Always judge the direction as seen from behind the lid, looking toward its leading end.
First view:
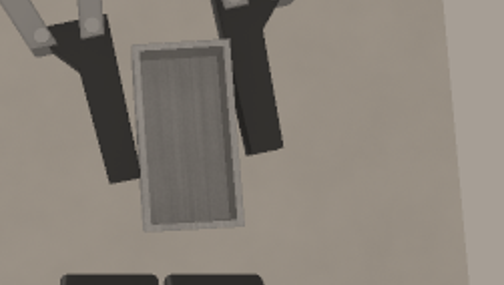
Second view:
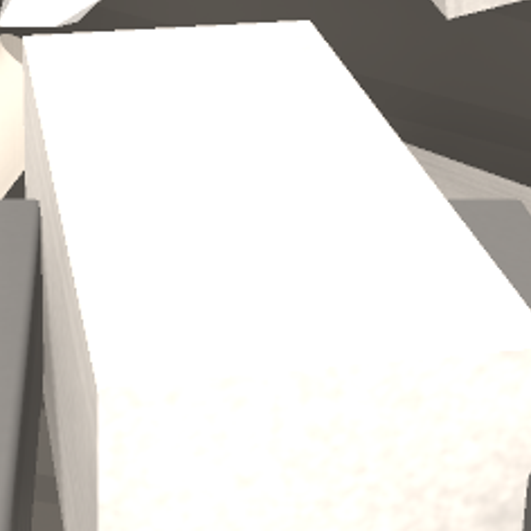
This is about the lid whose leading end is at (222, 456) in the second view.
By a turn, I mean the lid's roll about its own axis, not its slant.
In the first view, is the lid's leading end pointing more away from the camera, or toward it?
Toward
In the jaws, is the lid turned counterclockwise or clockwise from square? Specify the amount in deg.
Counterclockwise, 8 degrees
